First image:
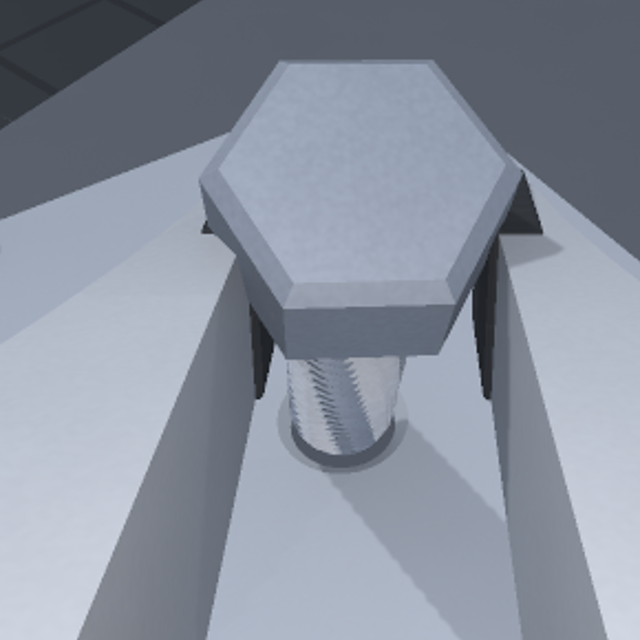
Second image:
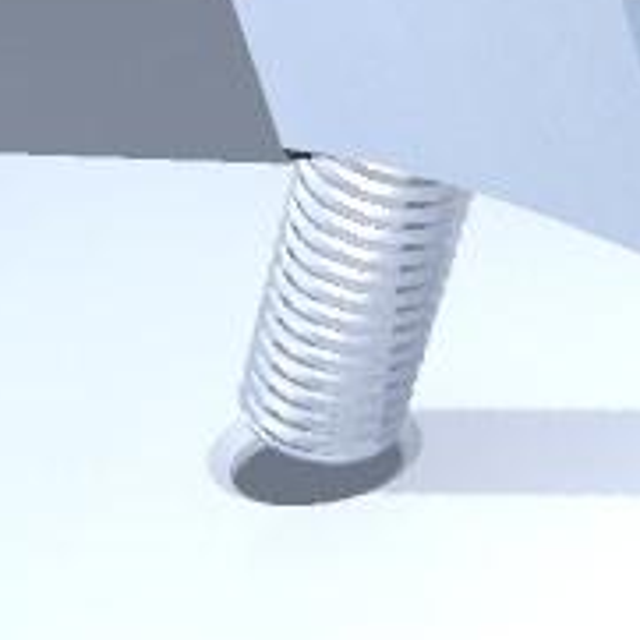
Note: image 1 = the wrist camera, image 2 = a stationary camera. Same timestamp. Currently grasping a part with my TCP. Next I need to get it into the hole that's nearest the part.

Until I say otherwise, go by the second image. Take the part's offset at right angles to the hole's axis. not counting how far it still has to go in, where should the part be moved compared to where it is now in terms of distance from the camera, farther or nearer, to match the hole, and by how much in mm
farther, 1.2 mm
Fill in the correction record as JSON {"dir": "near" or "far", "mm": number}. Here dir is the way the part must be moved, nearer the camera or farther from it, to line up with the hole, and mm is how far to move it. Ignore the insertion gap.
{"dir": "far", "mm": 1.2}
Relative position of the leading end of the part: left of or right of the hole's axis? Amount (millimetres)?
0.9 mm right
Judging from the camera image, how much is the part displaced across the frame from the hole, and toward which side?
0.9 mm toward the right
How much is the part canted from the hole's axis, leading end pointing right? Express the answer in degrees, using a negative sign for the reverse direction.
-16
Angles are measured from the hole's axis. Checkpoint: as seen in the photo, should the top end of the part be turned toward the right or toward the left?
left
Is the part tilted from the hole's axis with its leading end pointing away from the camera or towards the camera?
away
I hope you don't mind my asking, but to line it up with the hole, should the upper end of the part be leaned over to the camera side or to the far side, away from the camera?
Far side
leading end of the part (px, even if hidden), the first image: (341, 406)
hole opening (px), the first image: (342, 417)
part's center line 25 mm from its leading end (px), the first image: (346, 351)
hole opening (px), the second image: (315, 448)
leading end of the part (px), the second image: (320, 411)
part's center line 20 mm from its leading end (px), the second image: (363, 257)
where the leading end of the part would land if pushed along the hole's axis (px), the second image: (325, 453)
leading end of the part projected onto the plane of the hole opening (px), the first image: (342, 425)
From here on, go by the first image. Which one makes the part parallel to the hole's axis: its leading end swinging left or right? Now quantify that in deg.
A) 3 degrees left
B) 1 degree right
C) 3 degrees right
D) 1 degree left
C
